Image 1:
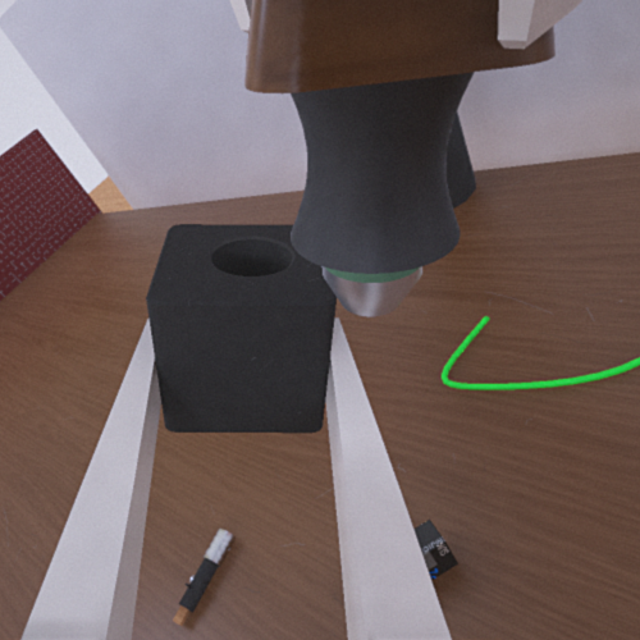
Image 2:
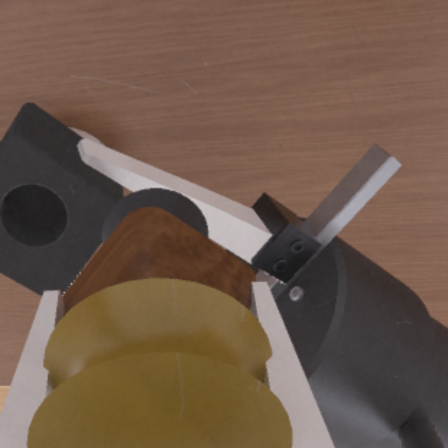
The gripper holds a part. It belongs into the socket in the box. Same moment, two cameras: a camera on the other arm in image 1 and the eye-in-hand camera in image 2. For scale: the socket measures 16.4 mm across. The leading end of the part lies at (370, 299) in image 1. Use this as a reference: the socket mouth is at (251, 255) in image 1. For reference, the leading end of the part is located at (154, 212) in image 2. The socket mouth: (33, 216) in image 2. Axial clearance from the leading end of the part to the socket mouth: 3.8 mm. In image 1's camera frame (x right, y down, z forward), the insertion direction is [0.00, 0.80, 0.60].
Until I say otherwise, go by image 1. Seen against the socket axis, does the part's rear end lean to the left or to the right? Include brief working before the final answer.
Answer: Leading end at (370, 299)
30 mm back along its center line: (376, 103)
If it were straight, that would be at (401, 100)
The difference has a component of 25.2 px to the left
At about 7.94 px/mm, that's 25.2 / 7.94 = 3.2 mm
Its rear end leans asin(3.2 / 30) = 6° that way, so its leading end points to the right
So: Left
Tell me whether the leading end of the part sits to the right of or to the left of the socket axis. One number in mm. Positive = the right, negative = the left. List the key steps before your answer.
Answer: Leading end at (370, 299), socket at (251, 255)
Gap along the axis ≈ 3.8 mm
Pushed straight in, it lands at (367, 318)
Its miss has a component of 118.4 px to the right
Scale that way ≈ 5.44 px/mm
Offset = 118.4 / 5.44 = 21.8 mm
So: 21.8
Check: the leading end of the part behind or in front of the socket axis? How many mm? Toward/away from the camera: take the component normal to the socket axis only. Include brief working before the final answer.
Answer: Image 1: leading end at (370, 299), socket at (251, 255)
Image 2: leading end at (154, 212), socket at (33, 216)
Let g be the gap along the axis, d the offset away from image 1's camera, and s the offset to the right in image 1
s ≈ 21.8 mm
In image 1 it looks -7.2 mm out along the axis: 0.89 g + 0.46 d - 0.05 s = -7.2
In image 2 it looks 27.3 mm across the axis (right is positive): -0.93 d + 0.37 s = 27.3
Solving: g = 3.8 mm, d = -20.7 mm
So: In front, 20.7 mm
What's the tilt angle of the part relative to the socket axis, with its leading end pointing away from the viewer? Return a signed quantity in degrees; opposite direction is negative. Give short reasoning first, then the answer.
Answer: Leading end at (370, 299)
30 mm back along its center line: (376, 103)
If it were straight, that would be at (401, 100)
The difference has a component of 1.7 px toward the viewer
At about 1.96 px/mm, that's 1.7 / 1.96 = 0.9 mm
Its rear end leans asin(0.9 / 30) = 2° that way, so its leading end points away from the viewer
So: 2
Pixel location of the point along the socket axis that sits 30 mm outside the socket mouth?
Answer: (251, 93)
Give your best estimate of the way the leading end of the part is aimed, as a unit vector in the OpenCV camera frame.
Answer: [0.11, 0.78, 0.61]
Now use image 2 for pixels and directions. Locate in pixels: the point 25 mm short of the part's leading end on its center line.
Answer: (156, 267)
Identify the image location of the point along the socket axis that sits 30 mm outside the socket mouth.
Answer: (17, 272)
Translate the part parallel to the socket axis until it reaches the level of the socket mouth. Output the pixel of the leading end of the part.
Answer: (154, 206)
